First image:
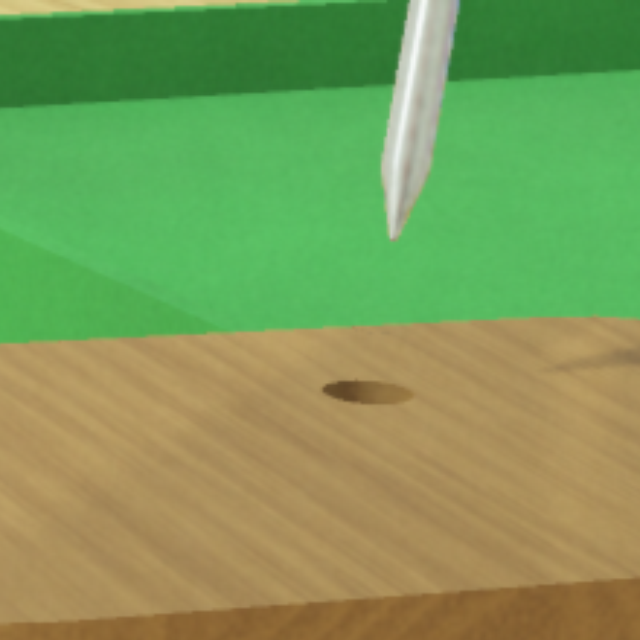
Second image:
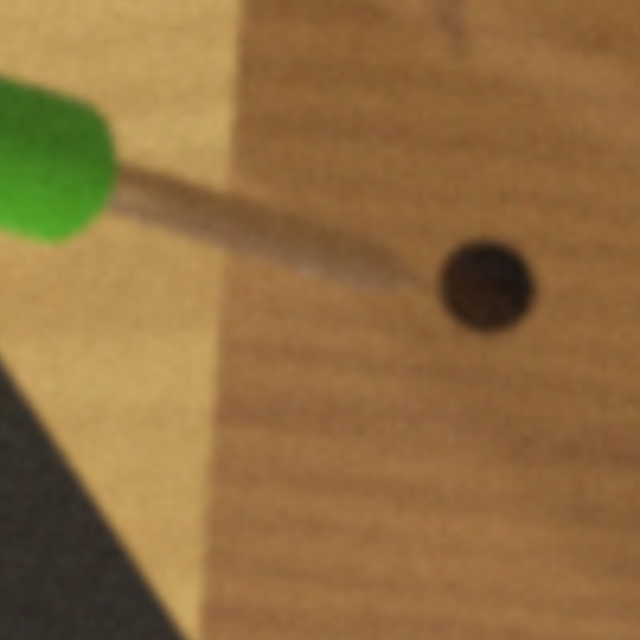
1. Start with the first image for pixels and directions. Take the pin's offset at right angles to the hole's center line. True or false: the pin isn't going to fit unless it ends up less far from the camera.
True
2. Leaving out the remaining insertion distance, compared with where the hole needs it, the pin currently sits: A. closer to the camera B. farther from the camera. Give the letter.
B
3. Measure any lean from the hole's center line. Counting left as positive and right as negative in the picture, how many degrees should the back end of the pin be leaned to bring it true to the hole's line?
5°
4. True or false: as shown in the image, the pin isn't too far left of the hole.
True
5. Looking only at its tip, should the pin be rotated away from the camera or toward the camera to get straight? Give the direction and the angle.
Away from the camera, 31°
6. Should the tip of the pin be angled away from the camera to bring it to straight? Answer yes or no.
yes
